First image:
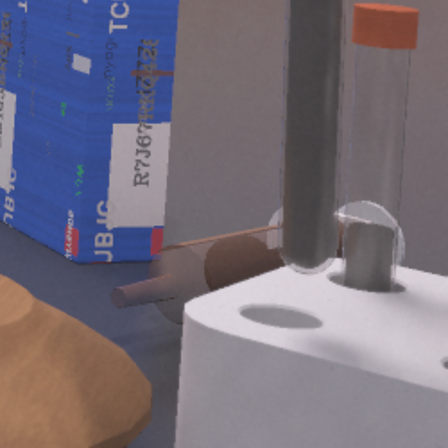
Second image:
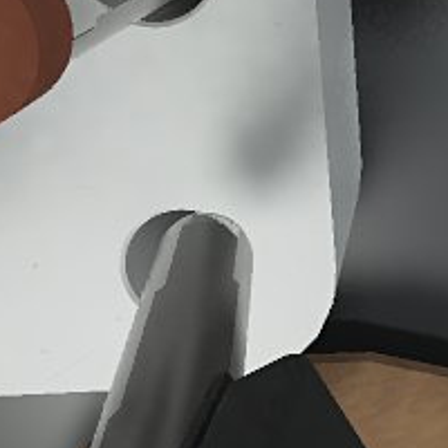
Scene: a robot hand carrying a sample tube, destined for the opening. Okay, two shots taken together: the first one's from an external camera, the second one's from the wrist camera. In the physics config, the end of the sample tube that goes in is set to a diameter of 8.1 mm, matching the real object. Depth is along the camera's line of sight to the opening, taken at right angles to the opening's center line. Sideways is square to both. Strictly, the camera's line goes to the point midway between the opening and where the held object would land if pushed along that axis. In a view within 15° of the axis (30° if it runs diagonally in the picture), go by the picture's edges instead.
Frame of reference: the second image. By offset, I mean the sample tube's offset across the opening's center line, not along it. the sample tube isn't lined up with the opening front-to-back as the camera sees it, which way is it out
forward, toward the camera
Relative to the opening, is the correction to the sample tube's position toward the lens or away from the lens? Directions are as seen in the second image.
Away from the lens
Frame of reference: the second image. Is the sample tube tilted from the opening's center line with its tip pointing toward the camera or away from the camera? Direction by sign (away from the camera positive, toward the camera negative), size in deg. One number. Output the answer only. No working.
+6
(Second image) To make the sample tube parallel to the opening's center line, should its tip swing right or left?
Right
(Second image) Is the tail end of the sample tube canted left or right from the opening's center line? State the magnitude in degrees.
6 deg right
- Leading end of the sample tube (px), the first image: x=306, y=272
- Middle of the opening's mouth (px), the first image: x=281, y=315
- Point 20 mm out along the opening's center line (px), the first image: x=291, y=177
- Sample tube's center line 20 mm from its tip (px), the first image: x=311, y=133
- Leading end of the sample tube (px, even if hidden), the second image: x=208, y=245
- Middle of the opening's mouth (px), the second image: x=184, y=268
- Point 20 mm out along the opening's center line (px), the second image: x=129, y=361
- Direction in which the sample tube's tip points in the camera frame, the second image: [-0.17, -0.23, 0.96]
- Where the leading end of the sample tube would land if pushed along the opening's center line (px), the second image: x=225, y=214
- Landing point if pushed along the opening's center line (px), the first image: x=302, y=330
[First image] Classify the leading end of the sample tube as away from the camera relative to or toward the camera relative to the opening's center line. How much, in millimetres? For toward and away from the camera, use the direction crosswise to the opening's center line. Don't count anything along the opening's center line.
6.2 mm toward
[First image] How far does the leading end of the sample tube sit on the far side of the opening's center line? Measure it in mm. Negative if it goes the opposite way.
-6.2
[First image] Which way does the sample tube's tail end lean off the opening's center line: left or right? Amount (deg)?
2 deg left
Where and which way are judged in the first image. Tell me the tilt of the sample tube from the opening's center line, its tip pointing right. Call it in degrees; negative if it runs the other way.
+2
